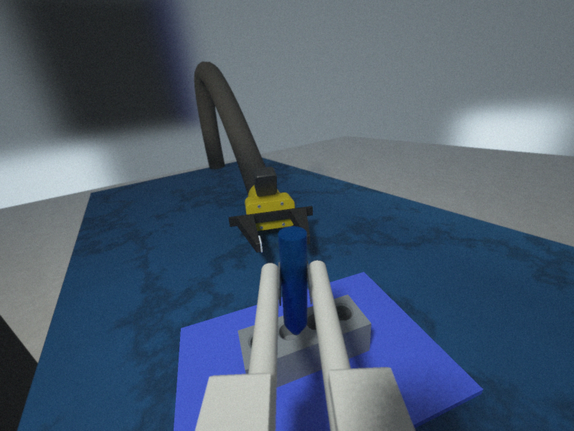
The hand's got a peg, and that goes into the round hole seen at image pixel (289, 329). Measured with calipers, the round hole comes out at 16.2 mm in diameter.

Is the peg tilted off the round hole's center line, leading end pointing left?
yes
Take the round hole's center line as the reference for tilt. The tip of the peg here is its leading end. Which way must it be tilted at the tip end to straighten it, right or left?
right
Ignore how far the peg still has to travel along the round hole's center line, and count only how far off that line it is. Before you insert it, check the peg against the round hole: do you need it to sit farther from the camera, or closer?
Farther
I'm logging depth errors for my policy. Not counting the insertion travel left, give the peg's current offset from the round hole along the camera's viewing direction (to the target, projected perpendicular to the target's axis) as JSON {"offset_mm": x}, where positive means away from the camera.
{"offset_mm": -20.2}
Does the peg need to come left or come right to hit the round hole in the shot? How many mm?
Left, 4.7 mm
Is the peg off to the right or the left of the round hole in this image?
The right
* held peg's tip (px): (296, 331)
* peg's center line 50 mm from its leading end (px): (293, 271)
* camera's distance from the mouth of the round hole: 21.4 cm
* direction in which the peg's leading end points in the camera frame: [0.04, 0.90, 0.44]
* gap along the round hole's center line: 21.1 mm
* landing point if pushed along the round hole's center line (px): (298, 352)
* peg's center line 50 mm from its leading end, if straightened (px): (289, 270)
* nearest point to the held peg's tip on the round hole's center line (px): (286, 309)
